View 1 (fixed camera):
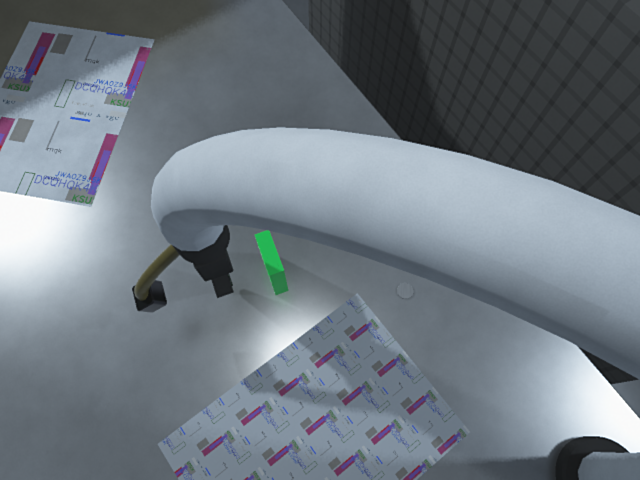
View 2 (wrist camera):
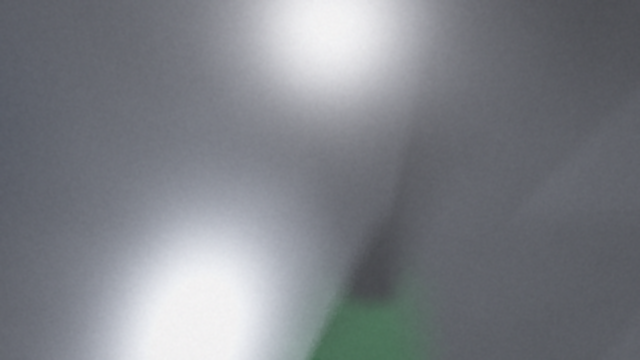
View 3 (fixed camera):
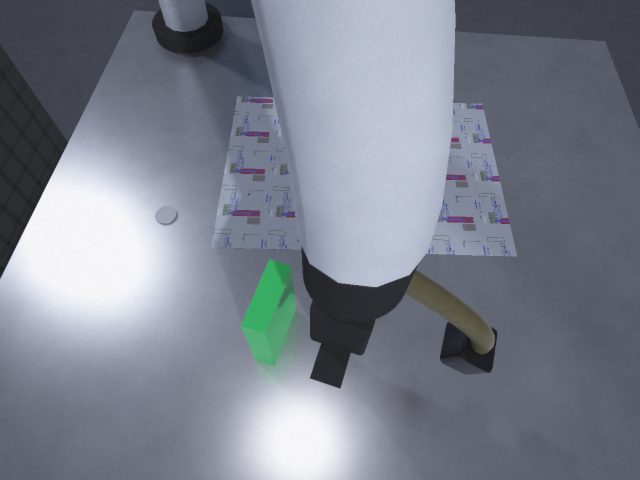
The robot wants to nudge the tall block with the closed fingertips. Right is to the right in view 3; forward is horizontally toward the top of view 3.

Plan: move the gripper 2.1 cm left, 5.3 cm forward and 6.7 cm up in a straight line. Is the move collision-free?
Yes.
